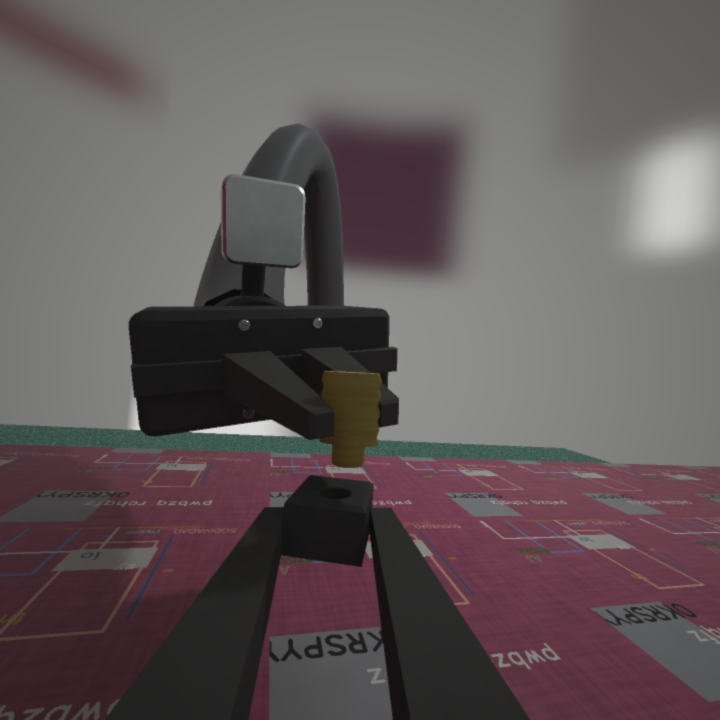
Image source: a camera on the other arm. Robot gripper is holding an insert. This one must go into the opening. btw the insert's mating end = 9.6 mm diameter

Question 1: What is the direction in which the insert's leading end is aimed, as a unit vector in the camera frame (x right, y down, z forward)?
[-0.04, 1.00, 0.01]

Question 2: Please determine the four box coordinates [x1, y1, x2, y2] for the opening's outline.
[319, 486, 351, 498]

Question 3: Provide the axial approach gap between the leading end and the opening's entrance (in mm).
11.0

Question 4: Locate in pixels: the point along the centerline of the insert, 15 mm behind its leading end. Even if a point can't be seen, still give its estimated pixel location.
x=350, y=411

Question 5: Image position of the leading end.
x=347, y=463

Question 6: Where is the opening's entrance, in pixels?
x=335, y=492

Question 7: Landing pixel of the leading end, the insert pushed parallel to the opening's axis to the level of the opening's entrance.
x=345, y=501

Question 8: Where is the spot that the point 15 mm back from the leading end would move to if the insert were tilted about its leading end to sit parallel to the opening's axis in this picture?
x=351, y=411

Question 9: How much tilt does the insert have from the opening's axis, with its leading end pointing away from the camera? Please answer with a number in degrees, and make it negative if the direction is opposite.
2

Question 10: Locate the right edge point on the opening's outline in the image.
x=351, y=493

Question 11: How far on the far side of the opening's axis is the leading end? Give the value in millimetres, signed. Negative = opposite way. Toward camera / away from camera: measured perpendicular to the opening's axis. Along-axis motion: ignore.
-6.6

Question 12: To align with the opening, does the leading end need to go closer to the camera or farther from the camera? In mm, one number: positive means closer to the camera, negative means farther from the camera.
-6.6

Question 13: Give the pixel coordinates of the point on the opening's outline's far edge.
x=335, y=487

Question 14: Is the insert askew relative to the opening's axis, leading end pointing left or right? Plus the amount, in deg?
2° right
